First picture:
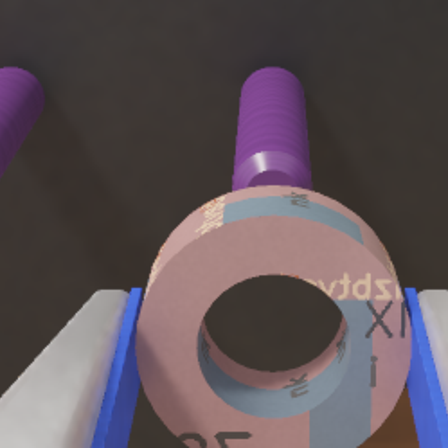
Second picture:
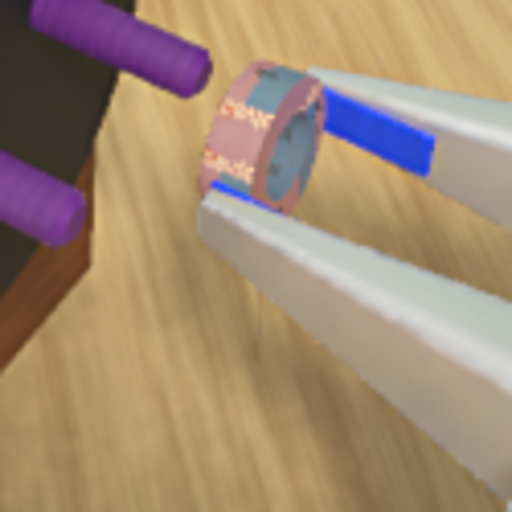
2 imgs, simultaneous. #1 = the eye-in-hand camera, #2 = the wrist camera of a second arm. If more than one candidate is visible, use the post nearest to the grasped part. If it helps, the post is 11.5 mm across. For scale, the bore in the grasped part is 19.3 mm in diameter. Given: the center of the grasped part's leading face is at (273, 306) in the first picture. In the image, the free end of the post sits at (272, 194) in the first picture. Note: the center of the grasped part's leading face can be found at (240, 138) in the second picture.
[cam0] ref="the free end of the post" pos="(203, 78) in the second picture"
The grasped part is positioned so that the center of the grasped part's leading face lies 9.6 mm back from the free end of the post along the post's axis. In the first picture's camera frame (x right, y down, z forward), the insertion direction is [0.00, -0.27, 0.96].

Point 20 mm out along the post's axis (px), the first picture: (272, 265)
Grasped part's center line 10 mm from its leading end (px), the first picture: (273, 341)
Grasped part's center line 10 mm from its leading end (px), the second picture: (282, 154)
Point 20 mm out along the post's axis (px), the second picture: (288, 117)
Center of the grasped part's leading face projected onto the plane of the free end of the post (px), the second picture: (200, 119)
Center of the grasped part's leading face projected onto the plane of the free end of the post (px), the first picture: (273, 270)
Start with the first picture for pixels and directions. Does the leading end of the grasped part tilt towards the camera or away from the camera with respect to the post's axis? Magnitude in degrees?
6 deg away
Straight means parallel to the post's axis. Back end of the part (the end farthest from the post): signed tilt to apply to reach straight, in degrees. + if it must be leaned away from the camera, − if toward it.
6°
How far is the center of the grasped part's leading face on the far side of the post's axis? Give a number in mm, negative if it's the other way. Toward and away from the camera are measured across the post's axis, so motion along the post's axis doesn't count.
12
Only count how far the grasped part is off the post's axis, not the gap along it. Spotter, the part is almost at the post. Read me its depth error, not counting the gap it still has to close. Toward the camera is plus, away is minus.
-12 mm
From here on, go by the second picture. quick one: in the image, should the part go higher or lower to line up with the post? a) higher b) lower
a
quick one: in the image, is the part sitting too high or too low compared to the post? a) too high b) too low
b
